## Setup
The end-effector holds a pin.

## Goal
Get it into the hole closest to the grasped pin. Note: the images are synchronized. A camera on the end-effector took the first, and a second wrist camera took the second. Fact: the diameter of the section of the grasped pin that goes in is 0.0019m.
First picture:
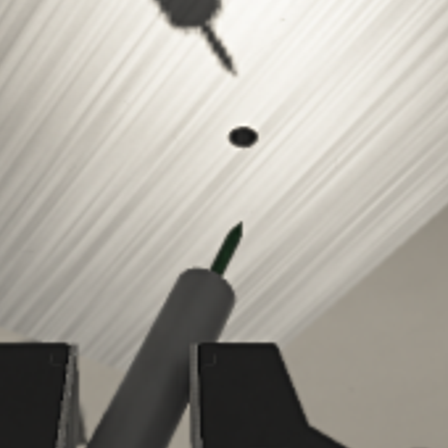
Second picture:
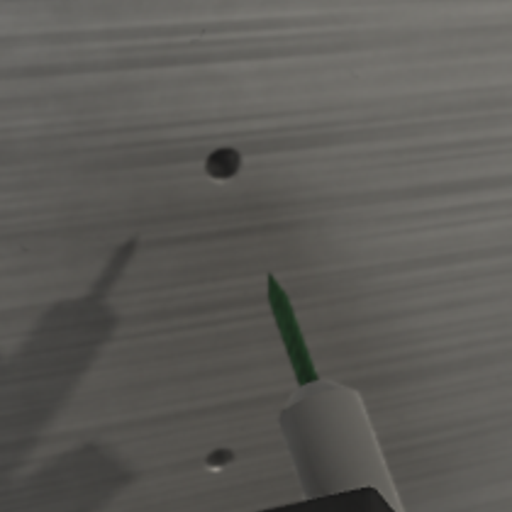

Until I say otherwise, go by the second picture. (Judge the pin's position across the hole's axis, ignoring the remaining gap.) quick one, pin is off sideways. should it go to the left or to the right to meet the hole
to the right
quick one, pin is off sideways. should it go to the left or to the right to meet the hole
to the right
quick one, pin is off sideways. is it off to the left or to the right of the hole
to the left
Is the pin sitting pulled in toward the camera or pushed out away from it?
Pushed out away from the camera, 1 mm.
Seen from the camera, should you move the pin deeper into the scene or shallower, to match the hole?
Shallower
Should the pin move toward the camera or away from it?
toward
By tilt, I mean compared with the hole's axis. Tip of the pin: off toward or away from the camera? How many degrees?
Toward, 20°
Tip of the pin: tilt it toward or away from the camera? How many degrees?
Away, 20°
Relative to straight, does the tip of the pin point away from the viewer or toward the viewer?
toward
